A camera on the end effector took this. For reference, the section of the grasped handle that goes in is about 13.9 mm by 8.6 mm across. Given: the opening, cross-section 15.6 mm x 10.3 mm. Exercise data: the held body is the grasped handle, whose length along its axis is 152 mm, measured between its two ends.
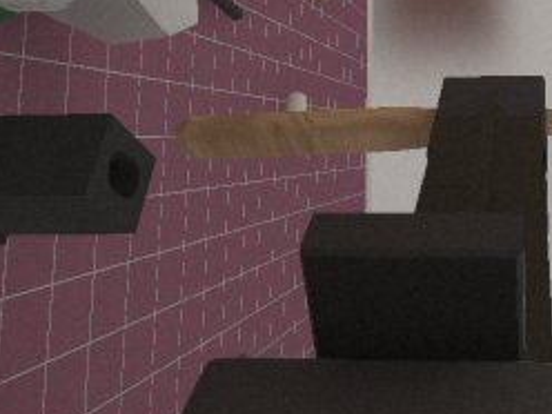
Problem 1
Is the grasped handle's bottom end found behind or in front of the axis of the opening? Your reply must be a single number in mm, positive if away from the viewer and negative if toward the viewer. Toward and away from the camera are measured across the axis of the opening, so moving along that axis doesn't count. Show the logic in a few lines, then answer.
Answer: Leading end at (181,138), opening at (124,175)
Gap along the axis ≈ 11.1 mm
Pushed straight in, it lands at (140,139)
Its miss has a component of 14.2 px away from the viewer
Scale that way ≈ 1.97 px/mm
Offset = 14.2 / 1.97 = 7.2 mm
Final answer: 7.2
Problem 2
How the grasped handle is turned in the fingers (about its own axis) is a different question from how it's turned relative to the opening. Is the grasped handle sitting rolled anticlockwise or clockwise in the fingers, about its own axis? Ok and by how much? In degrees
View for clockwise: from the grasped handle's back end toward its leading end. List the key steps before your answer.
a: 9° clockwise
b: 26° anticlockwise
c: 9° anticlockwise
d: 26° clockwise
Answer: Across its leading end, its midline runs from (178,147) to (183,130)
Square in the fingers, that would run from (177,143) to (184,133)
So it's rolled about 26° anticlockwise
Final answer: b
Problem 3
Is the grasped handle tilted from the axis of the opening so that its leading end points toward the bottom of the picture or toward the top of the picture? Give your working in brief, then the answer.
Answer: Leading end at (181,138)
50 mm back along its center line: (367,130)
If it were straight, that would be at (367,135)
The difference has a component of 5.5 px toward the top of the picture
At about 3.86 px/mm, that's 5.5 / 3.86 = 1.4 mm
Its back end leans asin(1.4 / 50) = 2° that way, so its leading end points toward the bottom of the picture
Final answer: Down
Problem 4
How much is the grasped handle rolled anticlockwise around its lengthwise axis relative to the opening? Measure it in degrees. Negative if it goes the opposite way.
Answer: -7
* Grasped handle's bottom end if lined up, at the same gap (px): (166,174)
